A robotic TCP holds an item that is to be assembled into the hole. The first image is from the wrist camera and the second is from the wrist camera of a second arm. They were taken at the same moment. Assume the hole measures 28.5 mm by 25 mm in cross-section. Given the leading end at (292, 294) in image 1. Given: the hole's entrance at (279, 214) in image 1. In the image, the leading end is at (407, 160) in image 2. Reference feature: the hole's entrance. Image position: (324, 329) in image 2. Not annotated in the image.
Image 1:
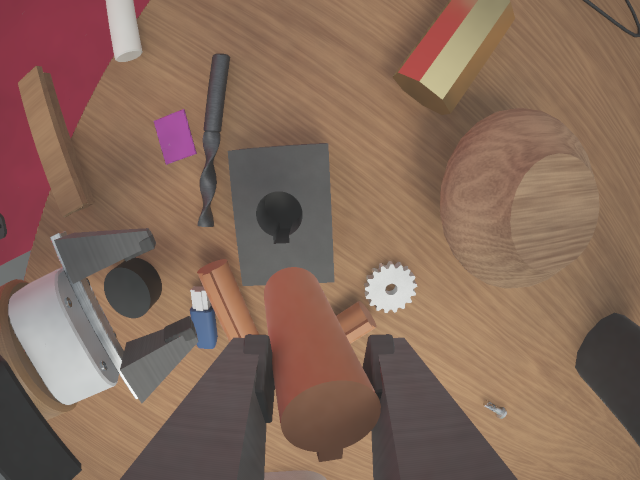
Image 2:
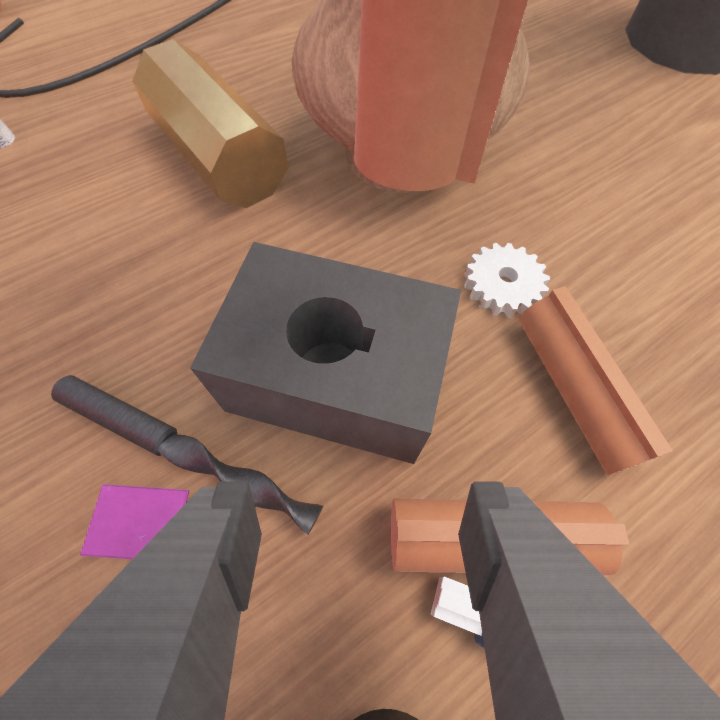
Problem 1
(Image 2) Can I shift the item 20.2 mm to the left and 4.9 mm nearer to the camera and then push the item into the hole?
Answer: Not yet. Tilt the item's tail end 2.4° to the left and 10.7° nearer to the camera, pivoting on its leading end. Turn it 3.0° anticlockwise, as seen from its tail end. Then make that move, and slide it straight in.
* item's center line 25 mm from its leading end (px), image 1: (302, 325)
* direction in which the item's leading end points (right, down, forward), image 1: [-0.19, -0.26, 0.95]
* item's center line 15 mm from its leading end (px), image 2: (419, 79)
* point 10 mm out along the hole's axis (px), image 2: (322, 312)
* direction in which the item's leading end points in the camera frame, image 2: [-0.06, 0.60, 0.80]
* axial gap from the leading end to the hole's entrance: 60.3 mm
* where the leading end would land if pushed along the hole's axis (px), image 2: (386, 317)
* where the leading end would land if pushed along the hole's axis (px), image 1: (300, 246)
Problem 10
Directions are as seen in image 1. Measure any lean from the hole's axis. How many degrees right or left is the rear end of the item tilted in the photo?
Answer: 10.0° right.
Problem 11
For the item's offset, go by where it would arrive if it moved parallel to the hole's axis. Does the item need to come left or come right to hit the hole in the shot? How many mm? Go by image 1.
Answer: Left, 15.9 mm
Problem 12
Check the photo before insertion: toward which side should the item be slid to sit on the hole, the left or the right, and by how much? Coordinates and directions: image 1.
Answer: The left, 15.9 mm
